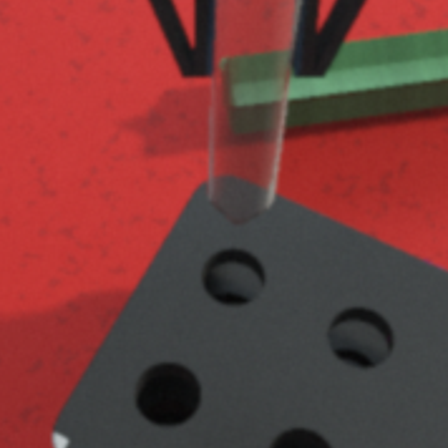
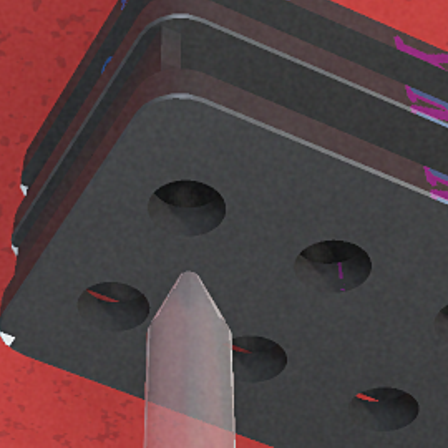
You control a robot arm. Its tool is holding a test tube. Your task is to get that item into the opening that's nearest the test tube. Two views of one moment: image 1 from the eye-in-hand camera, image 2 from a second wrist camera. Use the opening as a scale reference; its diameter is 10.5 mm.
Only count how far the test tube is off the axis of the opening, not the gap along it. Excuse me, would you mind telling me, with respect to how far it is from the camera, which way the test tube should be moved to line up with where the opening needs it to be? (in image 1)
Nearer the camera
